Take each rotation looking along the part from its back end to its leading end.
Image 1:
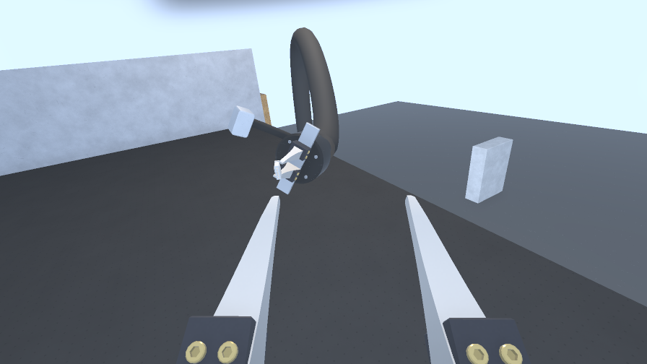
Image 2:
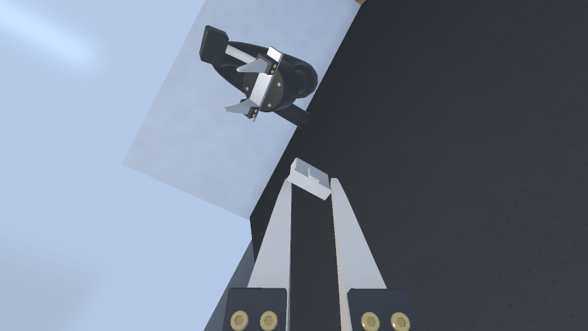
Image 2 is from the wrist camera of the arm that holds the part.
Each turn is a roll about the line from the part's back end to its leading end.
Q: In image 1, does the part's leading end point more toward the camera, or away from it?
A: Toward
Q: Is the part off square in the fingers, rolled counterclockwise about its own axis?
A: No
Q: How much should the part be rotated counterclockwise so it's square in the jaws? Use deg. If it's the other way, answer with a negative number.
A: +31.6
